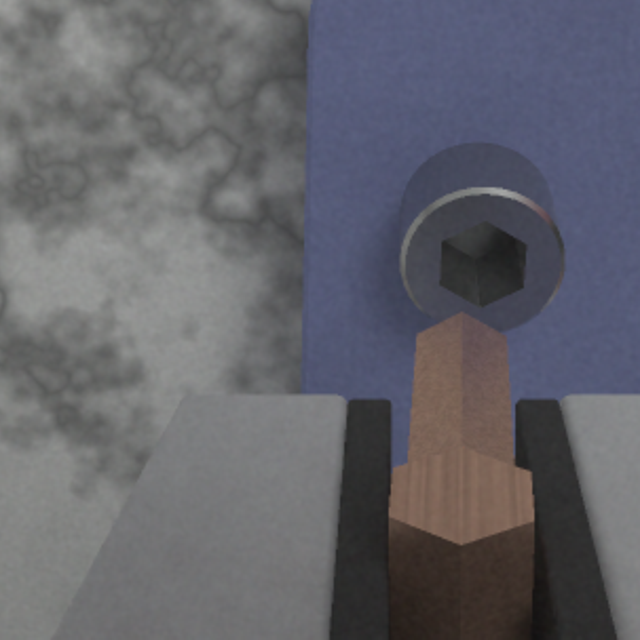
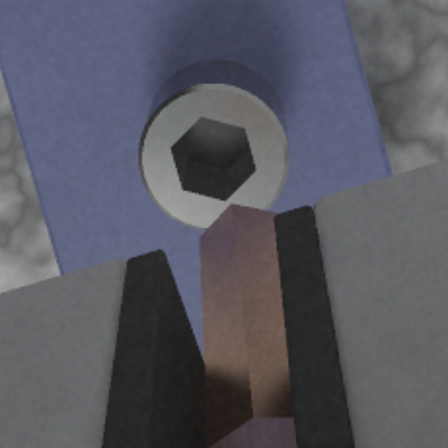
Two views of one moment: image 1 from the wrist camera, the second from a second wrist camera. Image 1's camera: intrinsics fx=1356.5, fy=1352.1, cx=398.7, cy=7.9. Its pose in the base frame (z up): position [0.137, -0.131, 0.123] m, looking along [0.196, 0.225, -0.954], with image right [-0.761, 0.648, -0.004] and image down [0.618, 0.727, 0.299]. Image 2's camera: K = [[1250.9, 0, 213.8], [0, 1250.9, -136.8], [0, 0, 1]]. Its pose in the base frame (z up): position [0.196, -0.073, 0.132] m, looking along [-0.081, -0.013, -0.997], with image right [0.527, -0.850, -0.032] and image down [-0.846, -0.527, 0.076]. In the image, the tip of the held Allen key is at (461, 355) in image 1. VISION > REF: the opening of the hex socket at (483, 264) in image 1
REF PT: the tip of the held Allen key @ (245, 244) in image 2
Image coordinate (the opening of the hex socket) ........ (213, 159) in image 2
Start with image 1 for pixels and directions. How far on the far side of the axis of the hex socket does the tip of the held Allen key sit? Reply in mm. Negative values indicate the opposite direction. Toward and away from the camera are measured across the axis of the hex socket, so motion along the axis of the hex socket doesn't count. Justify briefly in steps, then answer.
Image 1: tip at (461, 355), hex socket at (483, 264)
Image 2: tip at (245, 244), hex socket at (213, 159)
Let g be the gap along the axis, d the offset away from image 1's camera, and s the offset to the right in image 1
s ≈ -2.2 mm
In image 1 it looks 5.8 mm out along the axis: 0.47 g + 0.88 d + 0.02 s = 5.8
In image 2 it looks 5.7 mm out along the axis: 0.3 g - 0.83 d + 0.47 s = 5.7
Solving: g = 16.5 mm, d = -2.2 mm
Final answer: -2.2

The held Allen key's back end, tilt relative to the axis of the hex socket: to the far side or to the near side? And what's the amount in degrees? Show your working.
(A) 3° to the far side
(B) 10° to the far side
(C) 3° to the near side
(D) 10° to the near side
Tip at (461, 355)
20 mm back along its center line: (459, 545)
If it were straight, that would be at (476, 562)
The difference has a component of 17.7 px to the near side
At about 15.89 px/mm, that's 17.7 / 15.89 = 1.1 mm
Its back end leans asin(1.1 / 20) = 3° that way, so its tip points to the far side
Final answer: C

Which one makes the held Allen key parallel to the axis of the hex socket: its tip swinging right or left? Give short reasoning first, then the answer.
Tip at (461, 355)
20 mm back along its center line: (459, 545)
If it were straight, that would be at (476, 562)
The difference has a component of 15.3 px left
At about 19.1 px/mm, that's 15.3 / 19.1 = 0.8 mm
Its back end leans asin(0.8 / 20) = 2° that way, so its tip points right
Final answer: Left
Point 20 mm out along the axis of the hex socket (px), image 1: (500, 413)
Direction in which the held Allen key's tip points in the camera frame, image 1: [0.05, -0.25, 0.97]
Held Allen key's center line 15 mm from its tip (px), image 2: (257, 345)
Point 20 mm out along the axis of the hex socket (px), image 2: (204, 248)
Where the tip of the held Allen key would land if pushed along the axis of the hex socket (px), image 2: (246, 172)
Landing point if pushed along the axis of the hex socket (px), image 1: (453, 242)

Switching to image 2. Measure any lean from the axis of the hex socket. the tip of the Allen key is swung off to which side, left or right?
left
